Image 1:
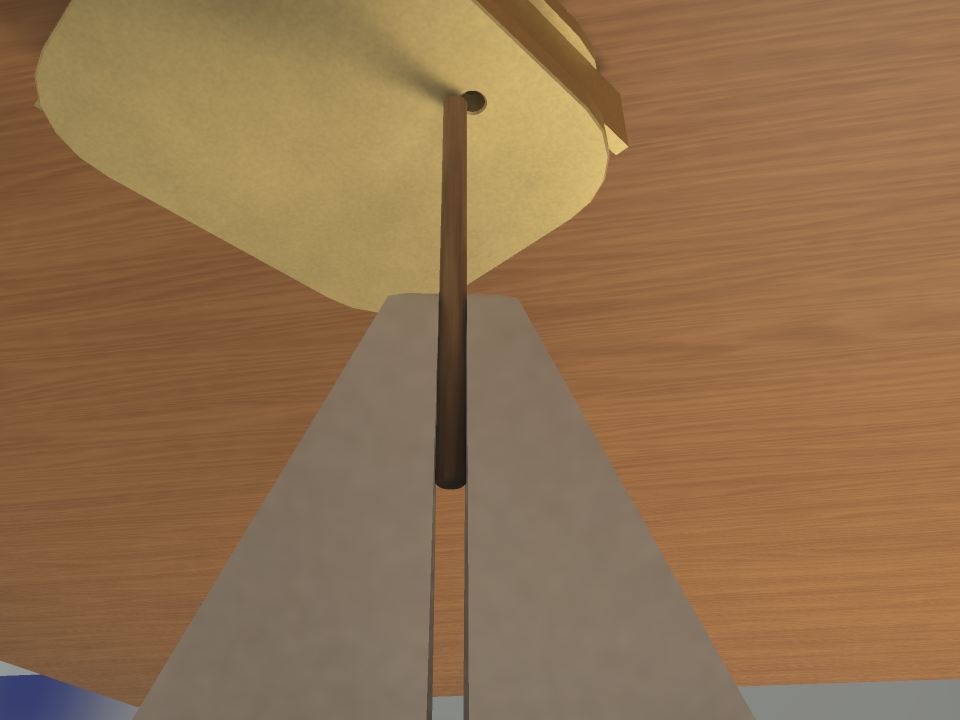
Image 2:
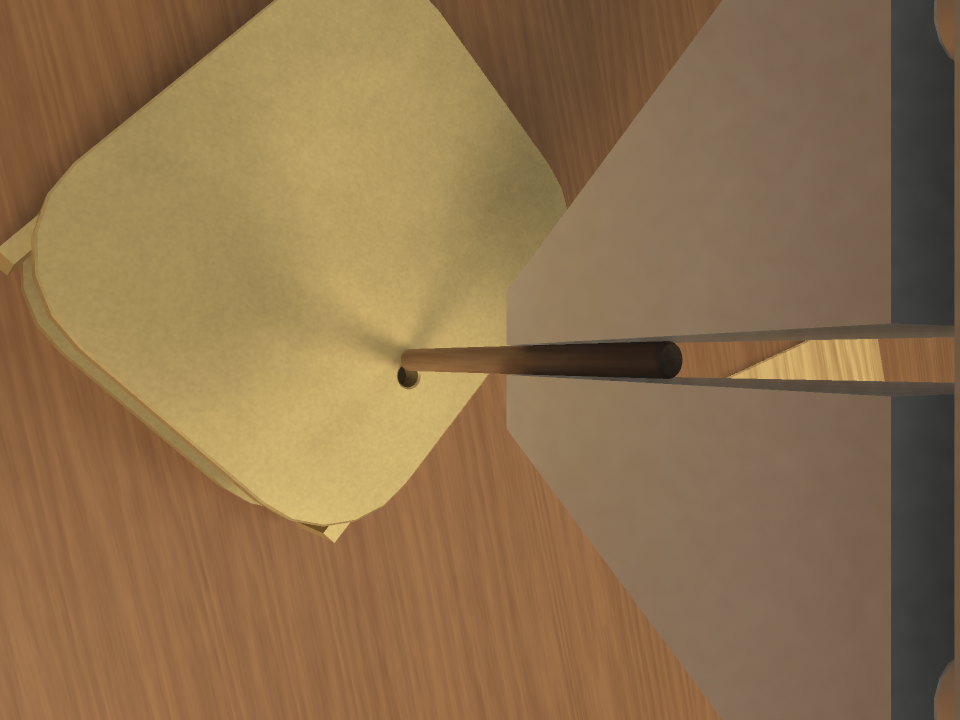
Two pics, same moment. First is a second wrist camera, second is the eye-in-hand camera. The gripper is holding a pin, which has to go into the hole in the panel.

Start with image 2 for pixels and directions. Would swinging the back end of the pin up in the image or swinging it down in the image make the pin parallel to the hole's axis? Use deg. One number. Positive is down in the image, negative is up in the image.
-1
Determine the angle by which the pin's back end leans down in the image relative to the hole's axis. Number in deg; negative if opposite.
1
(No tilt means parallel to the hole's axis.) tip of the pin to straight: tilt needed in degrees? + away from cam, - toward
-6°
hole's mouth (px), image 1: [472, 102]
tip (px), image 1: [455, 102]
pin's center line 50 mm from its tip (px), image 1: [452, 354]
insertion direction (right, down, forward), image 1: [0.00, -0.83, 0.56]
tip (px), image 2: [410, 359]
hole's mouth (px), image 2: [408, 375]
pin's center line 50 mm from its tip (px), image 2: [565, 359]
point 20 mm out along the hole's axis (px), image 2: [468, 376]
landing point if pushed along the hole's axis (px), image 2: [409, 360]
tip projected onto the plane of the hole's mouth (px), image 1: [455, 101]
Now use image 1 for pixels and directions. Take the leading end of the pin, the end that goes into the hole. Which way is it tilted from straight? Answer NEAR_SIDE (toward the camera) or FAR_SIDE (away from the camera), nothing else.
NEAR_SIDE
